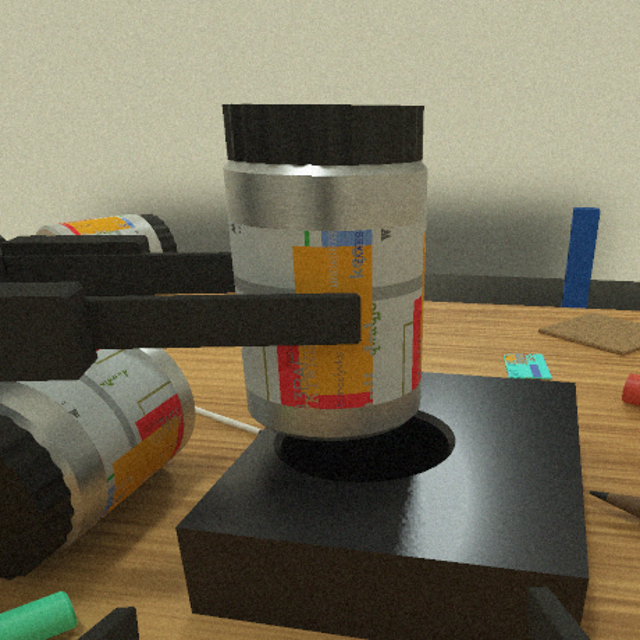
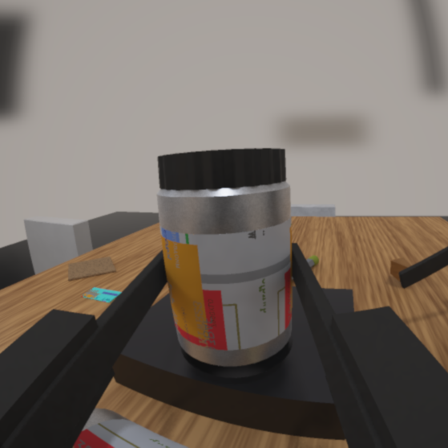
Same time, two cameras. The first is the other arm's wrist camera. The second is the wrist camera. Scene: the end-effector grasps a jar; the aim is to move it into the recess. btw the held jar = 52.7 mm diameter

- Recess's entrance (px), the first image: (364, 438)
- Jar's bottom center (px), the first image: (334, 407)
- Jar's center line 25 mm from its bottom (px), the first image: (331, 327)
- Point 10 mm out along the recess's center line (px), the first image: (364, 409)
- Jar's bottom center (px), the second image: (234, 332)
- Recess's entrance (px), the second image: (236, 339)
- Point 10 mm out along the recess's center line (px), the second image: (234, 323)
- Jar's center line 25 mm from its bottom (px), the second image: (230, 285)
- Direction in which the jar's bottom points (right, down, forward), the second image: [0.05, 0.99, 0.15]
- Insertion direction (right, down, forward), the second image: [0.04, 0.99, 0.16]
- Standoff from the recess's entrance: 11.2 mm
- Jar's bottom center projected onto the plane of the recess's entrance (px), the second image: (236, 350)
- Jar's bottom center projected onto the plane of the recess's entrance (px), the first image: (336, 439)
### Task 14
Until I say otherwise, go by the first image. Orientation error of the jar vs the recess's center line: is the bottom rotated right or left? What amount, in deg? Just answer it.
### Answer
1° left
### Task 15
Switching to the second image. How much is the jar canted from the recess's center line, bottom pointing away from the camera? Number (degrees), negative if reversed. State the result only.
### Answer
-1
